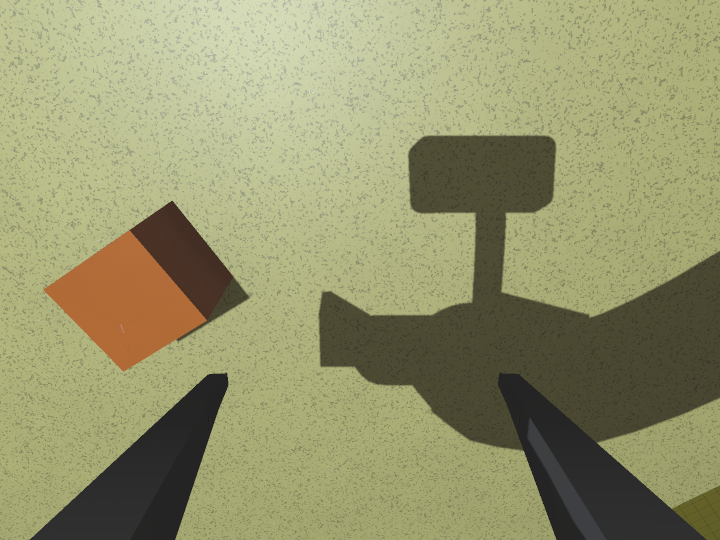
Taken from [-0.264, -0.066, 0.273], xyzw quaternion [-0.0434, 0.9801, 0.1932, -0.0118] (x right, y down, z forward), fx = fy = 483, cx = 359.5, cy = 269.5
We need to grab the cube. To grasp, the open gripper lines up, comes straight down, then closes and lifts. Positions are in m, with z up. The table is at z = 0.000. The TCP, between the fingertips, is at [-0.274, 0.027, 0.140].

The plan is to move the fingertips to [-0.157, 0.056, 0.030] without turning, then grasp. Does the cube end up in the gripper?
Yes.
